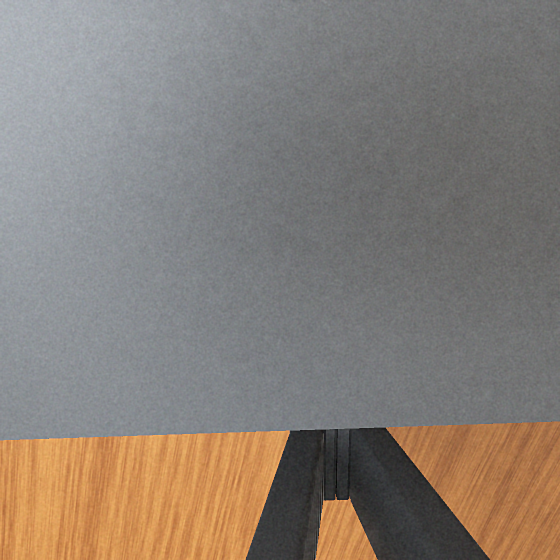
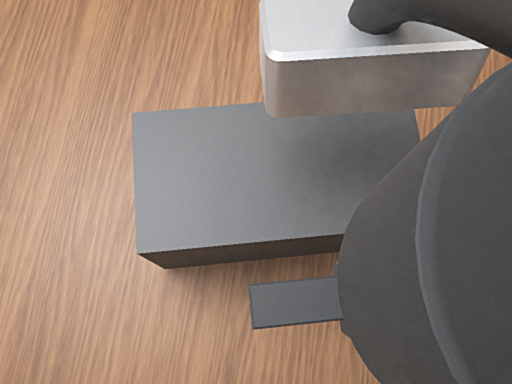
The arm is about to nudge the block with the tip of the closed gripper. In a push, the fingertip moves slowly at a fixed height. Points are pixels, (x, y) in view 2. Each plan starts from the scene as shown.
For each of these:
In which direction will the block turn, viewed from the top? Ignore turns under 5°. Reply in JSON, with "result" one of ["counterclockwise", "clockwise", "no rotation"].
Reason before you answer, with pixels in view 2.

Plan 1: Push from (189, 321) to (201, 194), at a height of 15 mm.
Center of mass: (275, 188)
Looking along the push, its line passes 36 mm left of the center of mass.
Pushing on the left turns it clockwise.
Answer: {"result": "clockwise"}

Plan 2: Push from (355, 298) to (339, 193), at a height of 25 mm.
Center of mass: (275, 188)
Looking along the push, its line passes 31 mm right of the center of mass.
Pushing on the right turns it counterclockwise.
Answer: {"result": "counterclockwise"}

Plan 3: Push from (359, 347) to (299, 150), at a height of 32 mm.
Center of mass: (275, 188)
Looking along the push, its line passes 16 mm right of the center of mass.
Pushing on the right turns it counterclockwise.
Answer: {"result": "counterclockwise"}
